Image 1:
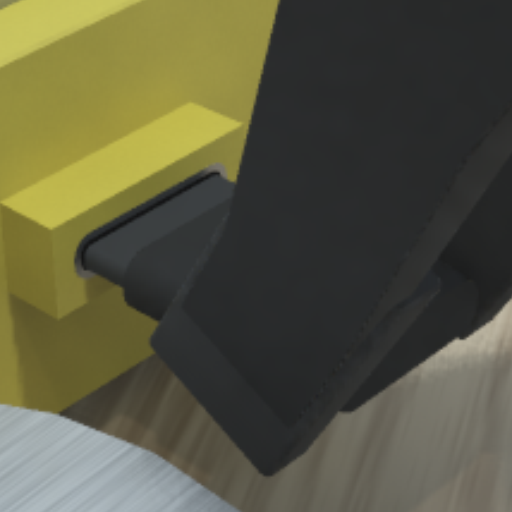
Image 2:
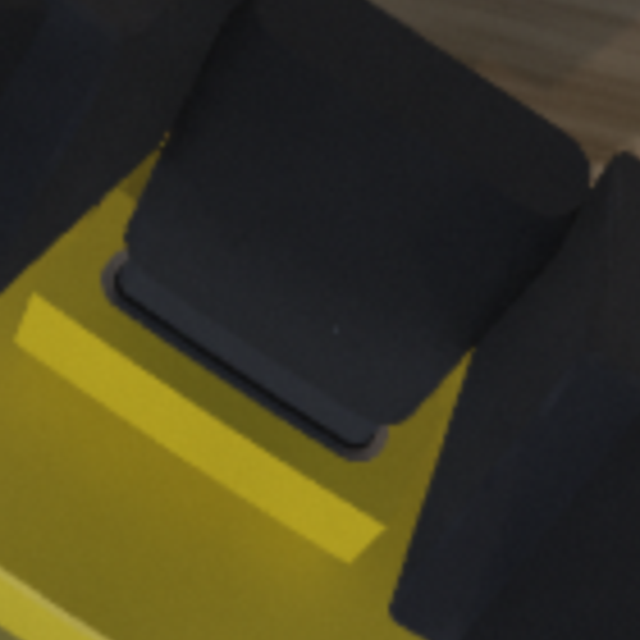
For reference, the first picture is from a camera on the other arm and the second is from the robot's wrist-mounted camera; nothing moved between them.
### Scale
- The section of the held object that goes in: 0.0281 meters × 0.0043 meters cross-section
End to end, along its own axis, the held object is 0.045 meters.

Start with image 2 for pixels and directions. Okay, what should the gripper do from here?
It's lined up and straight, so slide it straight in.
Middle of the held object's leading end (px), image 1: [153, 221]
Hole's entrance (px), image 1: [152, 219]
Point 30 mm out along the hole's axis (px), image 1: [314, 298]
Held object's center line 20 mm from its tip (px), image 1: [258, 272]
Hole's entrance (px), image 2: [245, 355]
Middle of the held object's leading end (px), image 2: [246, 354]
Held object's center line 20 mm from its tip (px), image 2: [313, 254]
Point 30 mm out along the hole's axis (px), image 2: [351, 196]
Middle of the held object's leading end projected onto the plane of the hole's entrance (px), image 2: [246, 354]
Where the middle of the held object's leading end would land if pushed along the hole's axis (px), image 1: [152, 220]
